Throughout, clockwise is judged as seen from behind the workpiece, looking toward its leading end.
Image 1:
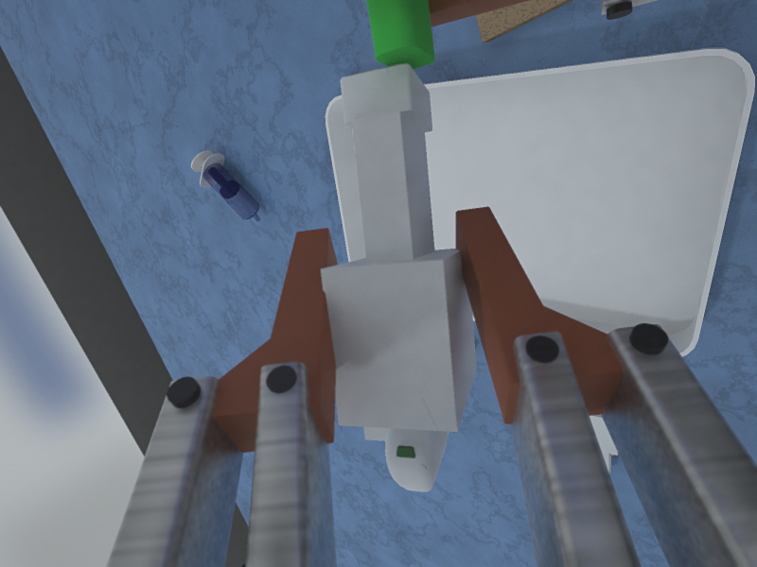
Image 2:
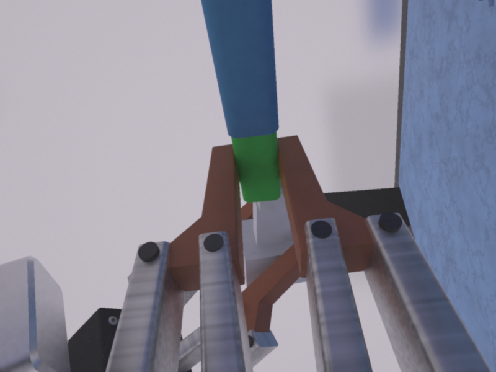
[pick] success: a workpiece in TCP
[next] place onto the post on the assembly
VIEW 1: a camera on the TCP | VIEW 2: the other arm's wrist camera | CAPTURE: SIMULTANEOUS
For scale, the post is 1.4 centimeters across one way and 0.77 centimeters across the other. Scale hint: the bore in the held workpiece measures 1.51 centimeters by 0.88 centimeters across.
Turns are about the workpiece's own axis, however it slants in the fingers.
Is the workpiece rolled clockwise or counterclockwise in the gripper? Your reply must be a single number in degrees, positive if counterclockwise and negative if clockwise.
+16
